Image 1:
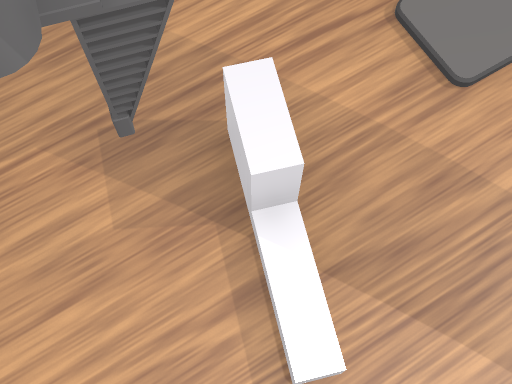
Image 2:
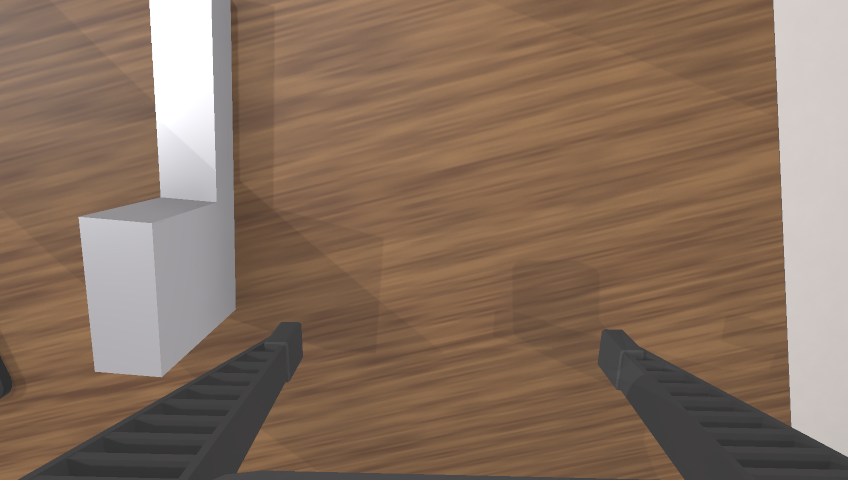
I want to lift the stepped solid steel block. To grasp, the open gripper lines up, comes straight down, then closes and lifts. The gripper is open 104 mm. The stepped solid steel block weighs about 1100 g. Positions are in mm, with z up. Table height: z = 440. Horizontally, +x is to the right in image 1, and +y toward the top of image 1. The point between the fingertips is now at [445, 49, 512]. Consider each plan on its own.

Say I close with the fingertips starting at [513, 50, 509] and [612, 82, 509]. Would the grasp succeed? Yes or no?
No

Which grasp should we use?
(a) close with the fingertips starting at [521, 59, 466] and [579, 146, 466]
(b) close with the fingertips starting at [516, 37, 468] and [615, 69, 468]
(b)

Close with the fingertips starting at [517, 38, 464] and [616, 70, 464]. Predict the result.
It's held firmly, and lifts cleanly.

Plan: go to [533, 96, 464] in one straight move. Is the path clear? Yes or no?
No

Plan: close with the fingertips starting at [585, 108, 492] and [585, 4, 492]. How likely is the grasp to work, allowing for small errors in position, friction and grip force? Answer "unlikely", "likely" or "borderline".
unlikely

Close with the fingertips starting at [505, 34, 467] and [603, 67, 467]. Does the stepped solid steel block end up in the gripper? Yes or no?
Yes
